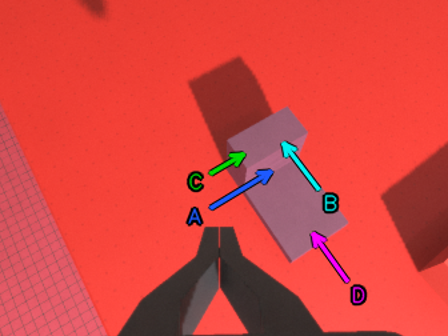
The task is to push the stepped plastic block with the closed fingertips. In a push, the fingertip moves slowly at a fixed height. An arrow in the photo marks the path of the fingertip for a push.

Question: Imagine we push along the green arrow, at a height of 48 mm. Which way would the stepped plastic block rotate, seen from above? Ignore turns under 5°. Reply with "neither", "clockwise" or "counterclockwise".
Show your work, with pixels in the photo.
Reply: The push goes from (211, 173) to (242, 154).
In the photo, it goes mostly right.
The center of mass is at (274, 170). Projected to the push's height, it's at (278, 156).
The push's line passes above the center of mass.
Pushing right, above the center of mass, turns it clockwise.
Answer: clockwise
